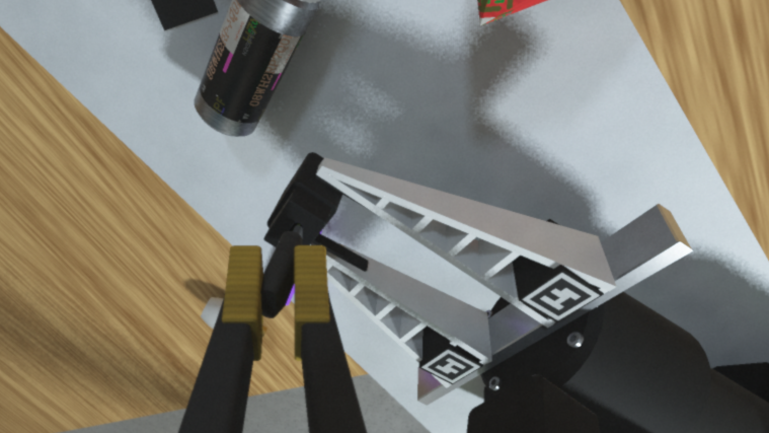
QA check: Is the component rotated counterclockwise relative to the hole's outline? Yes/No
Yes

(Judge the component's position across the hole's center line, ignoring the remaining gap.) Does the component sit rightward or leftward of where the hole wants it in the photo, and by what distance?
Rightward, 2 mm
